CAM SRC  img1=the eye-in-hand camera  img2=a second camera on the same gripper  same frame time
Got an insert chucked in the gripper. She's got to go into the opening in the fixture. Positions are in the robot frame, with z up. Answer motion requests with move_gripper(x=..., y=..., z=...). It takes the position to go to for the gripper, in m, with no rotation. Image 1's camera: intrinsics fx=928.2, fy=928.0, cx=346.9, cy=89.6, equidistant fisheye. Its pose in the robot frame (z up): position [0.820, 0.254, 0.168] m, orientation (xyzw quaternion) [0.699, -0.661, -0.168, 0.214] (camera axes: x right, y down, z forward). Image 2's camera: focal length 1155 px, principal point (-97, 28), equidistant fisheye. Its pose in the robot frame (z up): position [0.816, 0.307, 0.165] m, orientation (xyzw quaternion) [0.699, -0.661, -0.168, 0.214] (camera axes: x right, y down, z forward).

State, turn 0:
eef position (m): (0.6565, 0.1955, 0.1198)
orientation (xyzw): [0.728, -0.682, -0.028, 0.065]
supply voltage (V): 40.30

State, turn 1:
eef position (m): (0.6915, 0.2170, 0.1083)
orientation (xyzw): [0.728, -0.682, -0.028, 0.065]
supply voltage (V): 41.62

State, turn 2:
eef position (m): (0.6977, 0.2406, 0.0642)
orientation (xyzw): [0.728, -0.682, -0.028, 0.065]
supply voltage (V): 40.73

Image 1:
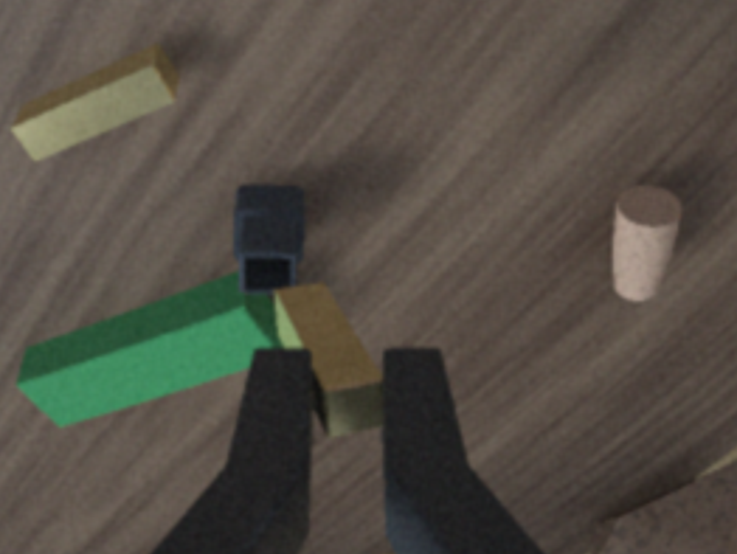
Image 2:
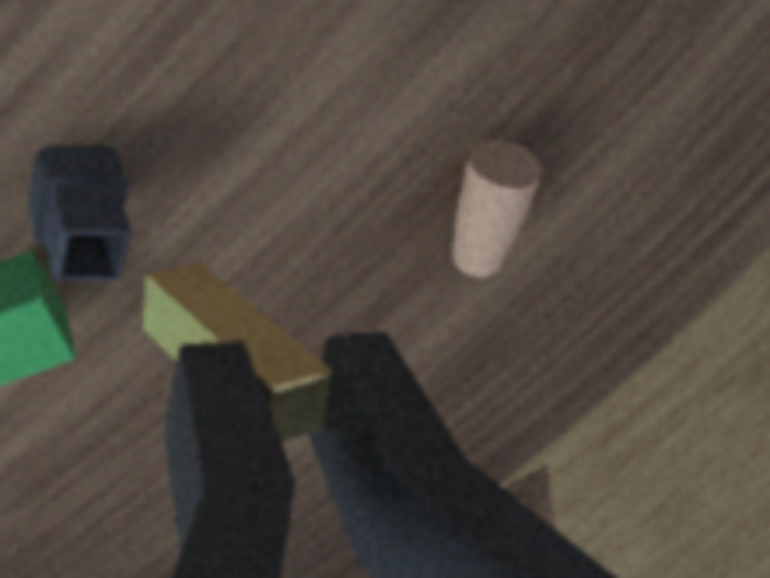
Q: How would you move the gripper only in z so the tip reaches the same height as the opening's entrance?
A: move_gripper(x=0.6977, y=0.2406, z=0.0407)
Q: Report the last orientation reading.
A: [0.728, -0.682, -0.028, 0.065]
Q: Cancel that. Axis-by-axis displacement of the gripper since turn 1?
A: (0.0062, 0.0236, -0.0441)
